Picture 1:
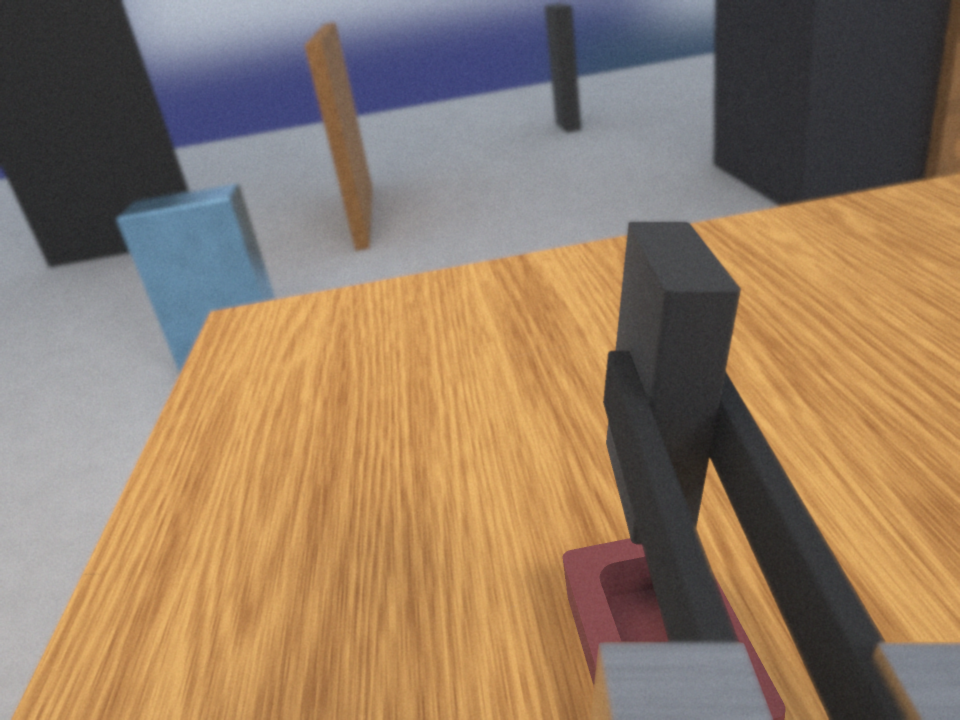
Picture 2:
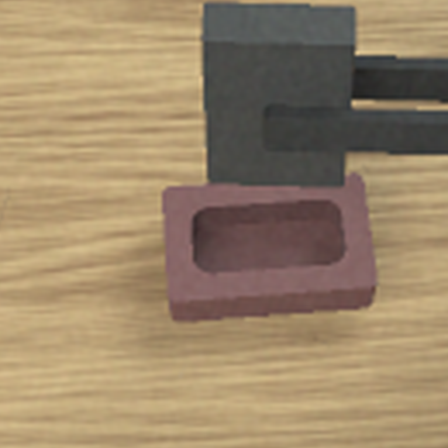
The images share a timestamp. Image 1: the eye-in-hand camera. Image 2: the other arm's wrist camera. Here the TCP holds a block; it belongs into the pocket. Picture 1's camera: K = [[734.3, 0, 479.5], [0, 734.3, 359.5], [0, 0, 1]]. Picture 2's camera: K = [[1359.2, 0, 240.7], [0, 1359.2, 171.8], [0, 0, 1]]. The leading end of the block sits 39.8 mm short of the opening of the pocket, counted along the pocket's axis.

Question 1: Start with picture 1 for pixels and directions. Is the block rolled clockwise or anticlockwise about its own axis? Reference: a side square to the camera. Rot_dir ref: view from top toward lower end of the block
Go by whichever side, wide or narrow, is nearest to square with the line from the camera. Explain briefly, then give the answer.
Across its lower end, its midline runs from (617, 487) to (674, 487)
Square to the camera, that would run from (617, 482) to (675, 492)
So it's rolled about 16° anticlockwise
Final answer: anticlockwise

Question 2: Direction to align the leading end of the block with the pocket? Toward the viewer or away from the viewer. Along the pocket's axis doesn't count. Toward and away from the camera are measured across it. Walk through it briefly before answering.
Picture 1: lower end at (645, 487), pocket at (659, 622)
Picture 2: lower end at (276, 167), pocket at (267, 235)
Let g be the gap along the axis, d the offset away from picture 1's camera, and s the offset to the right in picture 1
s ≈ -1.5 mm
In picture 1 it looks 24.4 mm out along the axis: 0.65 g + 0.76 d + 0.01 s = 24.4
In picture 2 it looks 1.4 mm across the axis (right is positive): -0.99 d + 0.17 s = 1.4
Solving: g = 39.5 mm, d = -1.7 mm
Final answer: away

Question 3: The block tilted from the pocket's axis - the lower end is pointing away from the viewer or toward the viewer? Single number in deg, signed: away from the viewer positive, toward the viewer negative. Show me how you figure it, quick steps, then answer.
If it were straight, the block would be seen about 50° from end-on
It's seen about 52° from end-on
Its top leans 52 - 50 = 2° away from the viewer, so its lower end points toward the viewer
Final answer: -2

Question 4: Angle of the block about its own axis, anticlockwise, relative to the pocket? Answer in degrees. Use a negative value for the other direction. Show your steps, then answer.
Across its lower end, its midline runs from (617, 487) to (674, 487)
Matched to the pocket, that would run from (618, 489) to (673, 485)
So it's rolled about 7° clockwise
Final answer: -7

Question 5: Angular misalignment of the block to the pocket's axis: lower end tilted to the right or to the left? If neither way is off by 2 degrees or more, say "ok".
left

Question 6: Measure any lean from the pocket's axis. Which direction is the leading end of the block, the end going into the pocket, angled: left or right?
left
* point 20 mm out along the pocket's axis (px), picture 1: (656, 556)
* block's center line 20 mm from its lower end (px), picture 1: (658, 399)
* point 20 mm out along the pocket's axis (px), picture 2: (269, 199)
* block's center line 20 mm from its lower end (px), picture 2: (277, 111)
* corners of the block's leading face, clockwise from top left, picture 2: (209, 146), (344, 150), (344, 188), (207, 184)
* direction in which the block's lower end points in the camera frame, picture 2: [0.01, 0.60, 0.80]
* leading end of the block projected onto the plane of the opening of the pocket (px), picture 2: (273, 242)
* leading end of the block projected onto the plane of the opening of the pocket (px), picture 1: (652, 628)

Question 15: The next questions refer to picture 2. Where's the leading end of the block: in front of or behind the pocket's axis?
in front

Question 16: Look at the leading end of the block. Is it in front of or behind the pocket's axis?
in front
